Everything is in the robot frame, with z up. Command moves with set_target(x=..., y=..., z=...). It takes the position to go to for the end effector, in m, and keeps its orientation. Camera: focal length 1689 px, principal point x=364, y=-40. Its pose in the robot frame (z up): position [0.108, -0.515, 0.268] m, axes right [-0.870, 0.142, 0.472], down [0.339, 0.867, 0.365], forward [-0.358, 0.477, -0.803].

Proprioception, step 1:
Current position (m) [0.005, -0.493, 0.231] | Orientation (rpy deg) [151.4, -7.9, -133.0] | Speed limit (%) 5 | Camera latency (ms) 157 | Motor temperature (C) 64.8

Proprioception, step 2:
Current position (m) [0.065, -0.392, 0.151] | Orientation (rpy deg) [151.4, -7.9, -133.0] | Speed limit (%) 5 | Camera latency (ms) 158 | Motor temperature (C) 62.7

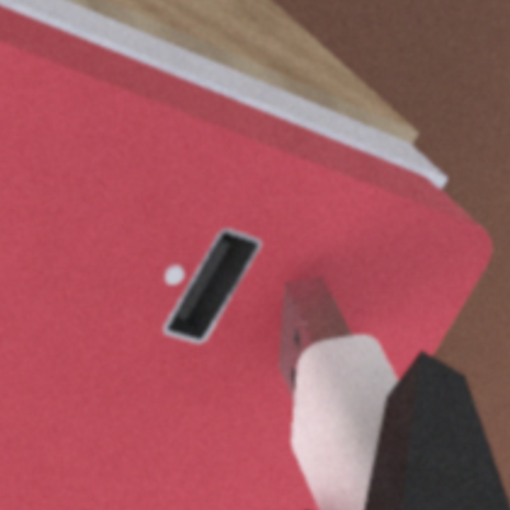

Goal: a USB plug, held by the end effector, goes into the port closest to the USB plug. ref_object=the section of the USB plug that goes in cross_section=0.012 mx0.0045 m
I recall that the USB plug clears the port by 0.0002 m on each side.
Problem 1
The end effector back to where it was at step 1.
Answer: set_target(x=0.005, y=-0.493, z=0.231)

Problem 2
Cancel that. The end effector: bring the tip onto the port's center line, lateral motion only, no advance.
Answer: set_target(x=0.073, y=-0.401, z=0.151)
